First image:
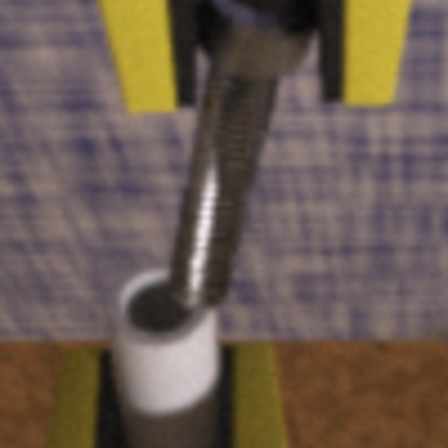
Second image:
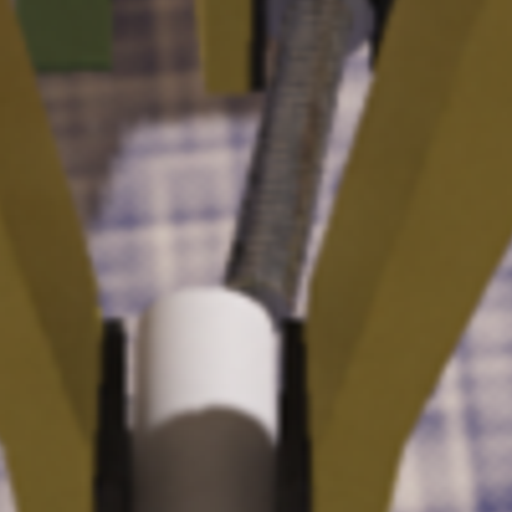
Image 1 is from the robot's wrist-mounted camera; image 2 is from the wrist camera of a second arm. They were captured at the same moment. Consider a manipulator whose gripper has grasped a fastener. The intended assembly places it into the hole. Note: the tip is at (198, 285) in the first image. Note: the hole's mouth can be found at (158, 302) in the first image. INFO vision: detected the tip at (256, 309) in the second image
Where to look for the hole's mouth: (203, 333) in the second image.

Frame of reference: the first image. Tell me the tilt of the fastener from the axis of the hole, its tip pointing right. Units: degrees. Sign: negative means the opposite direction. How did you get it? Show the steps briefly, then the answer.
Tip at (198, 285)
30 mm back along its center line: (232, 129)
If it were straight, that would be at (184, 129)
The difference has a component of 46.9 px right
At about 9.05 px/mm, that's 46.9 / 9.05 = 5.2 mm
Its back end leans asin(5.2 / 30) = 10° that way, so its tip points left
=> -10

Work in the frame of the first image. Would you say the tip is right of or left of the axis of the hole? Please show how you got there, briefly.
Tip at (198, 285), hole at (158, 302)
Gap along the axis ≈ 3.3 mm
Pushed straight in, it lands at (200, 300)
Its miss has a component of 41.7 px right
Scale that way ≈ 8.02 px/mm
Offset = 41.7 / 8.02 = 5.2 mm
=> Right
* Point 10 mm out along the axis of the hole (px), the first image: (152, 255)
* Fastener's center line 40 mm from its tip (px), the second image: (312, 48)
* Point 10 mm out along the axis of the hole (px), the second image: (203, 259)
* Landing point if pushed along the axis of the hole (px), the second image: (256, 333)
